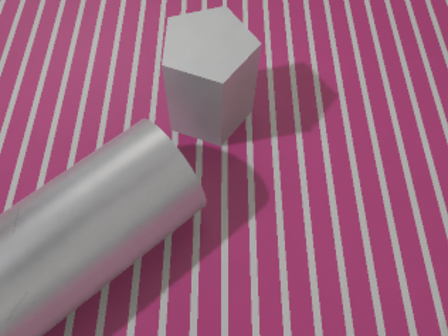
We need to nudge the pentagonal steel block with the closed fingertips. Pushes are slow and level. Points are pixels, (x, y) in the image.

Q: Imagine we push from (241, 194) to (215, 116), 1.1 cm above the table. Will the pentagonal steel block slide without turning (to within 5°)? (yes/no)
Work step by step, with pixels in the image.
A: In the image, it goes mostly up.
The center of mass is at (208, 78). Projected to the push's height, it's at (208, 94).
The push's line passes through the center of mass.
Pushing up, through the center of mass, slides it with almost no turn.
Answer: yes
